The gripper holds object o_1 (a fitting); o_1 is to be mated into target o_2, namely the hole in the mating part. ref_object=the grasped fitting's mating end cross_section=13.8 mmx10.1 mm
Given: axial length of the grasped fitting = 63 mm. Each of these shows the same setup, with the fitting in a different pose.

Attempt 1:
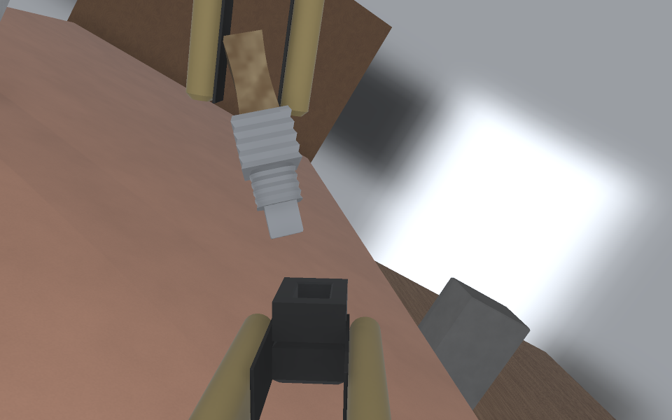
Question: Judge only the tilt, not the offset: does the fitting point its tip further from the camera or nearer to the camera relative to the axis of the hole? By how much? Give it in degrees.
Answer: 12.0° nearer
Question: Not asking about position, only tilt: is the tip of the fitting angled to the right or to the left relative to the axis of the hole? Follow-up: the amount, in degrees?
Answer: 13.2° right
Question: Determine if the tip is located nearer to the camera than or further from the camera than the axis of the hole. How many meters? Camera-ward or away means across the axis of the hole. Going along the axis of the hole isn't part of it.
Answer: 0.0158 m further
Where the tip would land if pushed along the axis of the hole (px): [286, 274]

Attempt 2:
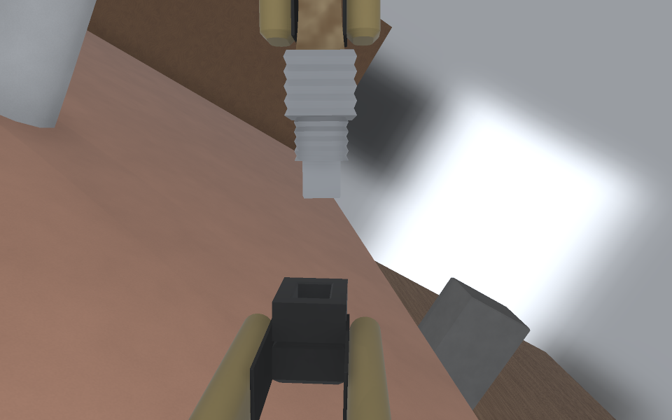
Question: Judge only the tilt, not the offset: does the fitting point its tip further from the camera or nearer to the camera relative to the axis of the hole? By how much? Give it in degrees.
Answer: 1.1° nearer
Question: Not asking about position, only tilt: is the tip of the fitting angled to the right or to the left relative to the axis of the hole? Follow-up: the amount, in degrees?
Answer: 1.2° right
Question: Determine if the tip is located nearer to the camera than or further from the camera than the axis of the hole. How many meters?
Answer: 0.0004 m nearer
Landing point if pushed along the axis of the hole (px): [320, 290]

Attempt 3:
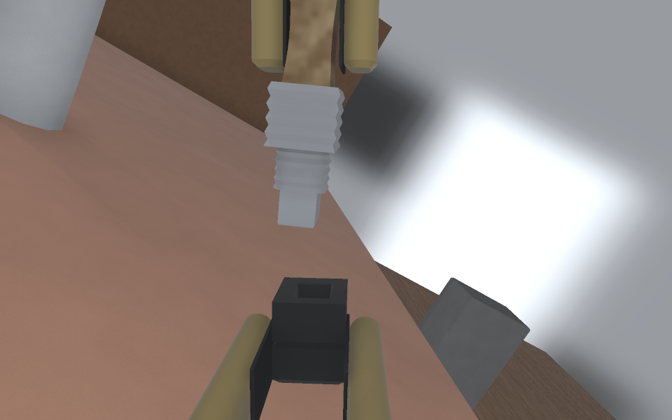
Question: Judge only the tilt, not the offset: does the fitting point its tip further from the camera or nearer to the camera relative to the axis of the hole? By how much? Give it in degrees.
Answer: 3.0° further
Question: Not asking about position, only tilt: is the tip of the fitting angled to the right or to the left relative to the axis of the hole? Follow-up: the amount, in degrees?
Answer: 4.4° left
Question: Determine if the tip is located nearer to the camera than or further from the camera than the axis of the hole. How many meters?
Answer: 0.0012 m further
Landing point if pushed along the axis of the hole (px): [298, 288]

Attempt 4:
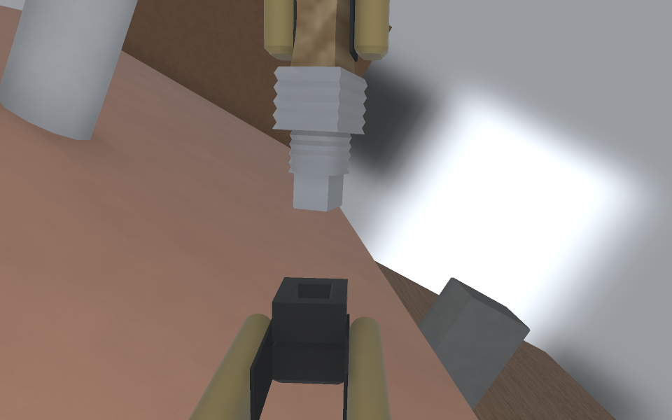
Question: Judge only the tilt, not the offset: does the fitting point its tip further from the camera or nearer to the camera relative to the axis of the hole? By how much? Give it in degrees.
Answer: 0.3° nearer
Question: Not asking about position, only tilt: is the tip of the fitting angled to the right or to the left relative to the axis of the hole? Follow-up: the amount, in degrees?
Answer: 2.0° left
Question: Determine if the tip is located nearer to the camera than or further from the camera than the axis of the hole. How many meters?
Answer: 0.0024 m further
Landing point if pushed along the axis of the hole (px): [317, 287]

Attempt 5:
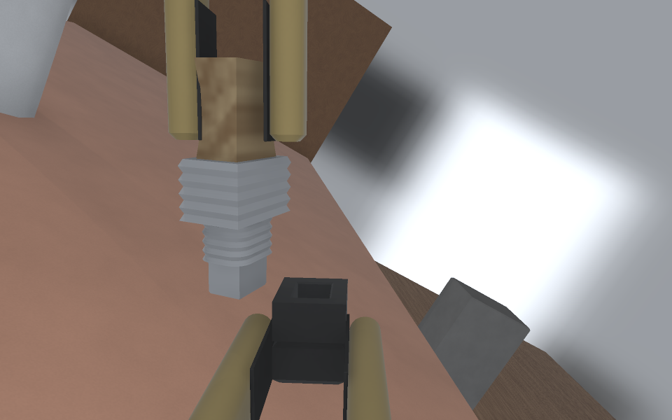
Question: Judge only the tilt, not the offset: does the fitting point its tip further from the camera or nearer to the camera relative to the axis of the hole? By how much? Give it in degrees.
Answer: 3.4° further
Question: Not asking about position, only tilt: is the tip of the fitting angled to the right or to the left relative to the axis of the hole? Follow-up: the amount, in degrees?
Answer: 0.8° left
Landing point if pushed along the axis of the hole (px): [238, 290]

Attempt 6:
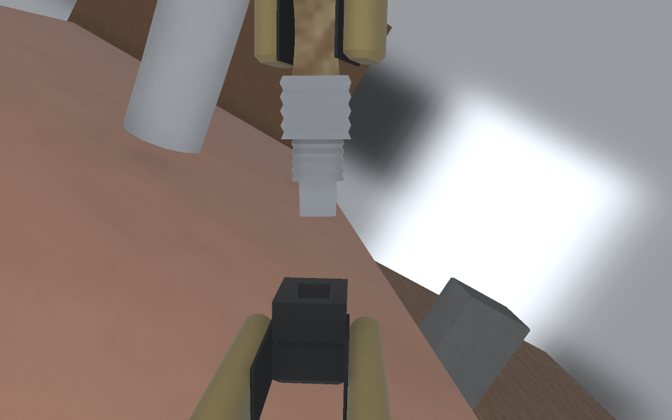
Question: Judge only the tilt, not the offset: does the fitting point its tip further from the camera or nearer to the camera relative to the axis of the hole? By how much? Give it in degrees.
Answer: 1.2° further
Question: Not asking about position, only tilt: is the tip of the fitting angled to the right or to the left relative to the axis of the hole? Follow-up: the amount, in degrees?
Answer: 1.2° right
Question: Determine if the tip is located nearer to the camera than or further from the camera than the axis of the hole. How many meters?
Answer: 0.0039 m further
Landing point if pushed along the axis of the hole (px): [318, 285]

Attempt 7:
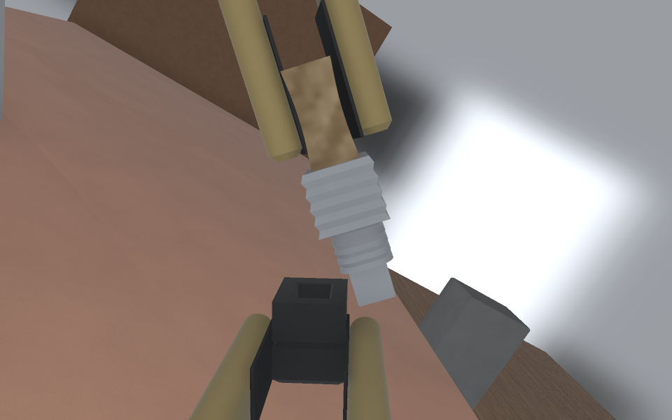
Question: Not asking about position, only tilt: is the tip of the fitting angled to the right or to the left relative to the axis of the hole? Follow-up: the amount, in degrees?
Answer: 17.8° right
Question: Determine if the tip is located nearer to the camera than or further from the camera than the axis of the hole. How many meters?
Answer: 0.0075 m nearer
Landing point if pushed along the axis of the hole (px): [376, 299]
